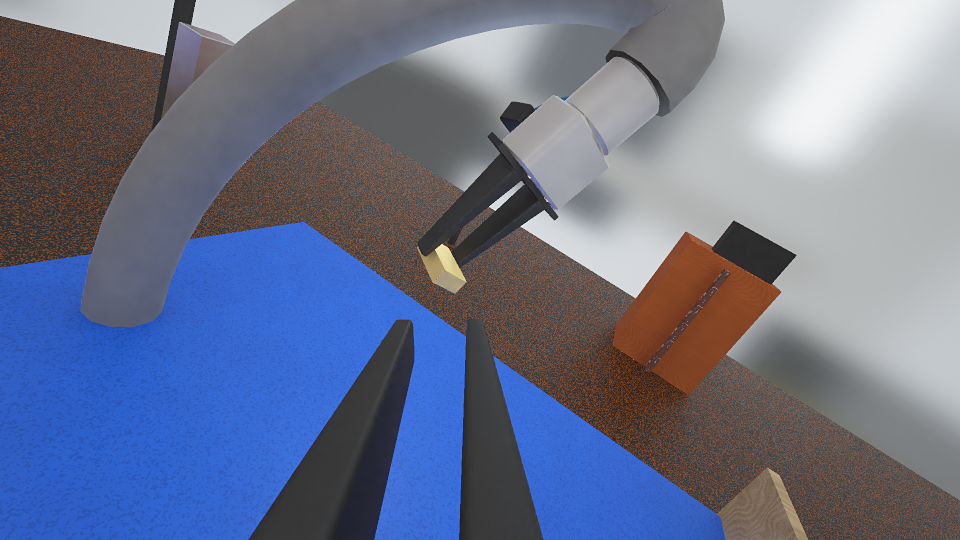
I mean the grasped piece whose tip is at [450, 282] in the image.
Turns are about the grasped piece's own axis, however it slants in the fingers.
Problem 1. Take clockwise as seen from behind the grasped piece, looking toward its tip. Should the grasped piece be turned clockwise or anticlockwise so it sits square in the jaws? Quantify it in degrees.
Anticlockwise, 6.4 deg
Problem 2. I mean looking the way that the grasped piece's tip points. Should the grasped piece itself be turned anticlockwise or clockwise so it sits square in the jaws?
Anticlockwise
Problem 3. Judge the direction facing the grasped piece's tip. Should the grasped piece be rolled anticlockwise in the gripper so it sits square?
No
